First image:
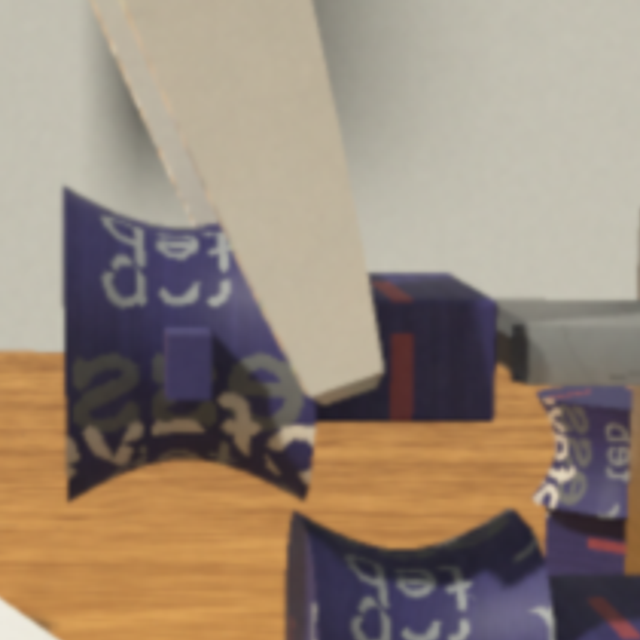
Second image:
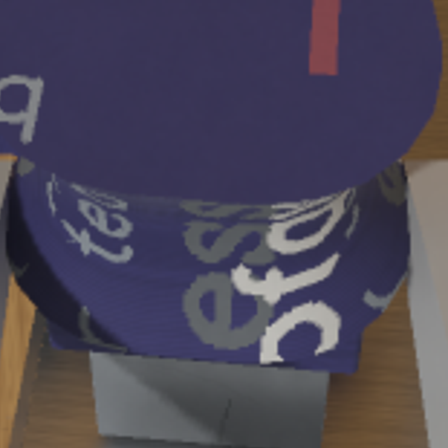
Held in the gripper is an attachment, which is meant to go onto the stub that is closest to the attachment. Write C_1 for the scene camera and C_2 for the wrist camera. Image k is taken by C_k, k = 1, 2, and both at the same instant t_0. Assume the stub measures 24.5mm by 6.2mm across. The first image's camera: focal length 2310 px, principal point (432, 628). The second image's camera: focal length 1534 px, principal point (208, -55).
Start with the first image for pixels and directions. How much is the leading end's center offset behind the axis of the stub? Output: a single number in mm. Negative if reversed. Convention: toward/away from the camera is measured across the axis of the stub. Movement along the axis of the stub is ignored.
-0.3
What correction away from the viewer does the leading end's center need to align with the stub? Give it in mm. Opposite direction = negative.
+0.3
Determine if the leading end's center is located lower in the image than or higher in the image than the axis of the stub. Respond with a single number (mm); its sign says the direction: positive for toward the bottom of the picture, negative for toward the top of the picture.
+0.3
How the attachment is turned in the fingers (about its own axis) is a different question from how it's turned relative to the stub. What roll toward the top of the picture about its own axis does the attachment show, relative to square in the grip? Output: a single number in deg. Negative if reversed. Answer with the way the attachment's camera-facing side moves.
-5
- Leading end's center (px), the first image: (470, 343)
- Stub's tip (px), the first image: (491, 340)
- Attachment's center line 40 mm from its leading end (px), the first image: (84, 342)
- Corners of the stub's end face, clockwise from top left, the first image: (473, 301), (513, 326), (512, 383), (472, 353)
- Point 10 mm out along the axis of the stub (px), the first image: (397, 340)
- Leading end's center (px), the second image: (208, 308)
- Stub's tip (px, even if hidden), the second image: (211, 323)
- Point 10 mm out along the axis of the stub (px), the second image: (211, 270)
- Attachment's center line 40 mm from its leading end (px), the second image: (207, 54)
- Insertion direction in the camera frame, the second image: [0.00, 0.69, 0.72]
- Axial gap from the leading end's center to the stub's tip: 2.3 mm
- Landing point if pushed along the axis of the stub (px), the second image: (208, 320)
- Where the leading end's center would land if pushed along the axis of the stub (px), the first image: (492, 343)
